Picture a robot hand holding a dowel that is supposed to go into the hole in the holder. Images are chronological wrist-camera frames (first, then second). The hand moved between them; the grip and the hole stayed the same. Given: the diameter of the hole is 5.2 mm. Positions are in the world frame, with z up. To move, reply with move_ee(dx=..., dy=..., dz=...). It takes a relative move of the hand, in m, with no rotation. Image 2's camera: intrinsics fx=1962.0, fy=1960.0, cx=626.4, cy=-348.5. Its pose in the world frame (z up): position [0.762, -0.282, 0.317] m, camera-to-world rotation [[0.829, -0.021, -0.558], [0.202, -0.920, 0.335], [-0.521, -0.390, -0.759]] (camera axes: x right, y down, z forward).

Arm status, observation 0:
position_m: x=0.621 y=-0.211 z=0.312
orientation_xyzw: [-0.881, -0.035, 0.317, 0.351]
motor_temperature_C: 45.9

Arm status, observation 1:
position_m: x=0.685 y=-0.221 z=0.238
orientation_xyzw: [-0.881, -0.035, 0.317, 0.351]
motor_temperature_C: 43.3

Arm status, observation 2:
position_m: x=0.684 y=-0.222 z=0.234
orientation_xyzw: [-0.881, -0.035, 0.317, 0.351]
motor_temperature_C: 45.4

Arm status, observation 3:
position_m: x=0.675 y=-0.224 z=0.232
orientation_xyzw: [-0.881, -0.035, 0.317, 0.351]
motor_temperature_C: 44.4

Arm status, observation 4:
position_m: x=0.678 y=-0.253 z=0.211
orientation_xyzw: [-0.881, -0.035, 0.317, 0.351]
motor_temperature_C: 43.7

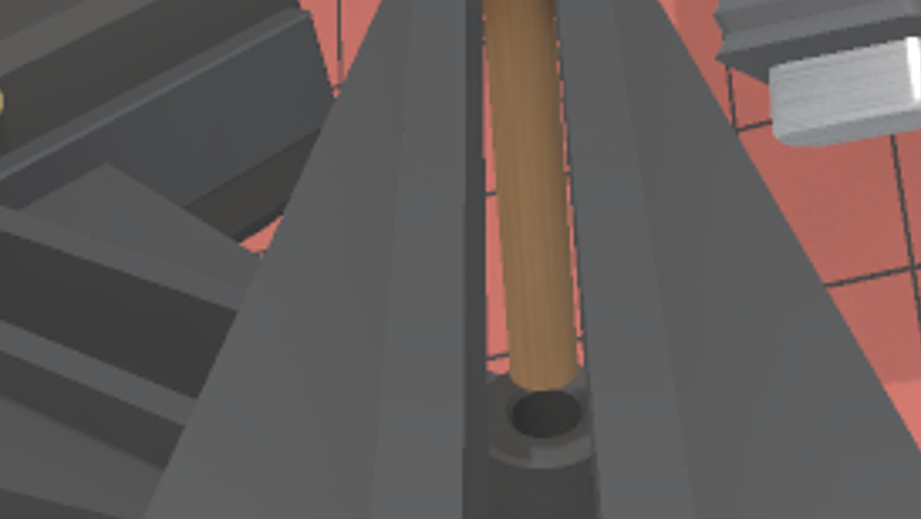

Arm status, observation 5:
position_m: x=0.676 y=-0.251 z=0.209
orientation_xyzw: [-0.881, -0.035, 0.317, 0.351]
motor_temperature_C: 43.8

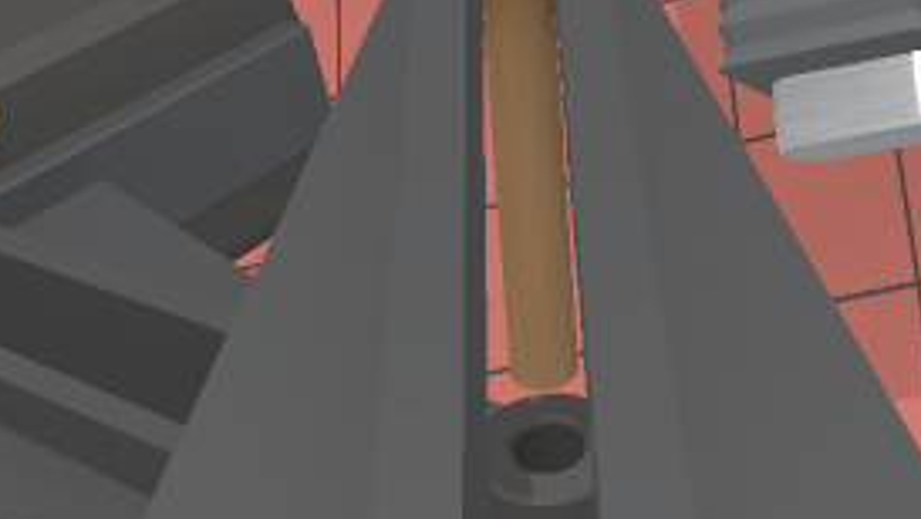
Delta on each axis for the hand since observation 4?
x=-0.002 y=0.002 z=-0.002
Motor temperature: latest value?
43.8 C
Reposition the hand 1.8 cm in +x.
move_ee(dx=0.018, dy=0.000, dz=0.000)
